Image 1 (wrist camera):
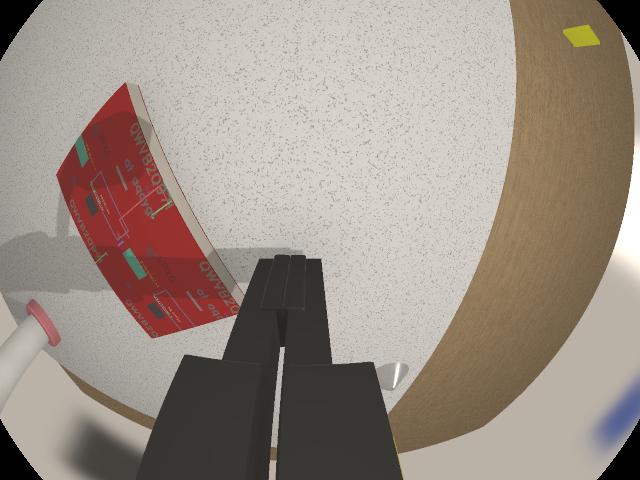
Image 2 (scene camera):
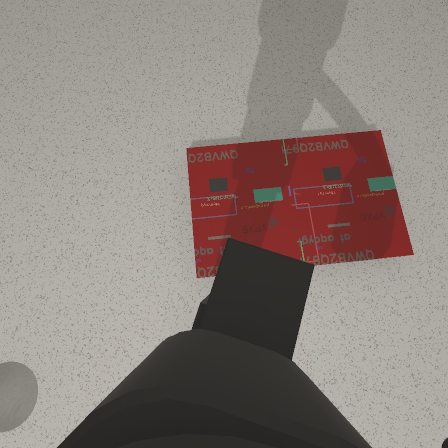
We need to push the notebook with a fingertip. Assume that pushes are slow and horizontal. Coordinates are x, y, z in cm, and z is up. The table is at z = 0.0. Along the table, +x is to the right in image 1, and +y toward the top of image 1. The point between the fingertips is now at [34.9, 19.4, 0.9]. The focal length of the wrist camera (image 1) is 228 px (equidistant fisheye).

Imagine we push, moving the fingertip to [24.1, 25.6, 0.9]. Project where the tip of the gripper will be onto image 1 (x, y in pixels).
[113, 177]

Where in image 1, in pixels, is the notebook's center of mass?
[129, 231]

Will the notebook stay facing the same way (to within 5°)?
No.

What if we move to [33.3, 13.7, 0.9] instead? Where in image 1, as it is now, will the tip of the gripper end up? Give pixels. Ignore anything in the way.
[273, 342]

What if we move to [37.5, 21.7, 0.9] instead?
[339, 232]

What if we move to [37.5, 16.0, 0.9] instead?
[336, 317]
